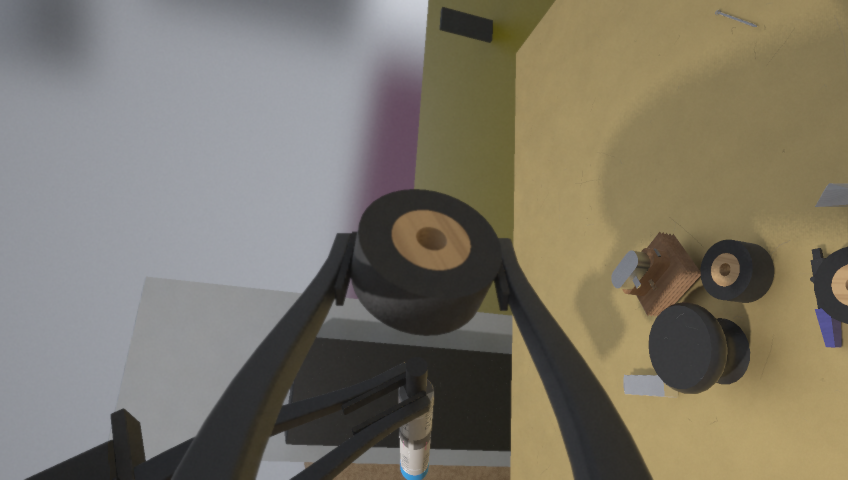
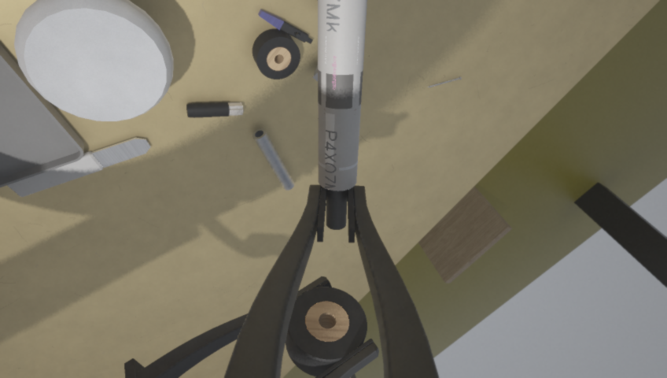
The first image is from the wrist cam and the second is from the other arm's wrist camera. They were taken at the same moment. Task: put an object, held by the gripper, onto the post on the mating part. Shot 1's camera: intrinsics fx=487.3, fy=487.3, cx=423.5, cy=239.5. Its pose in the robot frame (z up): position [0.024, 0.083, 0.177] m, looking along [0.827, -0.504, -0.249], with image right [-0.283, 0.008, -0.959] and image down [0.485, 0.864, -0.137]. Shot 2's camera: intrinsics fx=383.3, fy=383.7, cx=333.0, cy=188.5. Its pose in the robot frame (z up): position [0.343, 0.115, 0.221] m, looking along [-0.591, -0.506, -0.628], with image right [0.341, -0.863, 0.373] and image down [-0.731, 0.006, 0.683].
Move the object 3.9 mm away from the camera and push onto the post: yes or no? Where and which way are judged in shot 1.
No. Swing the object's back end 11.5° left, pivoting on its leading end. Then make that move, and push it straight on.
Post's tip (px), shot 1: (416, 366)
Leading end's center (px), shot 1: (417, 278)
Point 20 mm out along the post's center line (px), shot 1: (417, 341)
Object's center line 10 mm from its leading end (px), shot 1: (424, 259)
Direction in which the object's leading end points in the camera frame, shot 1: [-0.22, 0.67, 0.71]
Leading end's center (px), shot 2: (327, 320)
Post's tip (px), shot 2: (336, 223)
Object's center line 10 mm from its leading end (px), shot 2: (325, 329)
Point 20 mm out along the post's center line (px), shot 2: (335, 256)
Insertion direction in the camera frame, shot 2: [0.02, -0.86, -0.52]
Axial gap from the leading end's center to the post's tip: 64.0 mm
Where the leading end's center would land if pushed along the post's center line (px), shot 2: (329, 226)
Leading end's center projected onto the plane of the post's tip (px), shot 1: (415, 374)
